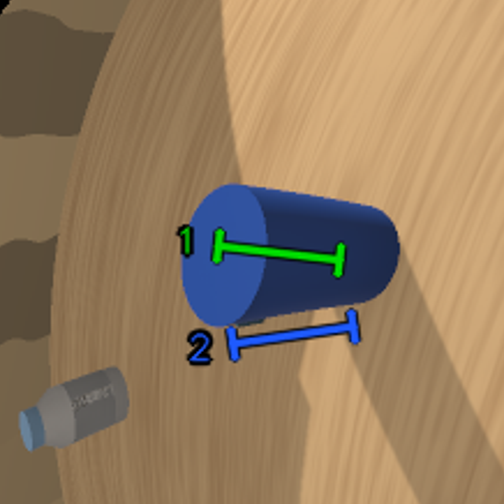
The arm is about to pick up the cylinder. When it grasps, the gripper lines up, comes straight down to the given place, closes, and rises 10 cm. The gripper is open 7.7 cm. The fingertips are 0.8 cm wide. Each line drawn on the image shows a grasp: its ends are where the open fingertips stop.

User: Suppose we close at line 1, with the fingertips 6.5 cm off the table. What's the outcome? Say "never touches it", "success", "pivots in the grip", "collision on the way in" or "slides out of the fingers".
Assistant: success
